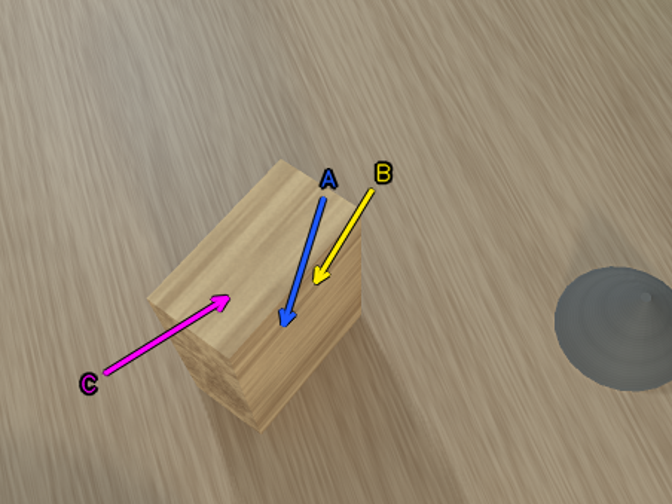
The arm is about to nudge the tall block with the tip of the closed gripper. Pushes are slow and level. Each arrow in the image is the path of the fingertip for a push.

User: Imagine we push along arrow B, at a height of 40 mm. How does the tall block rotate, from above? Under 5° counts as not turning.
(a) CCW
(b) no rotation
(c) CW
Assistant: c
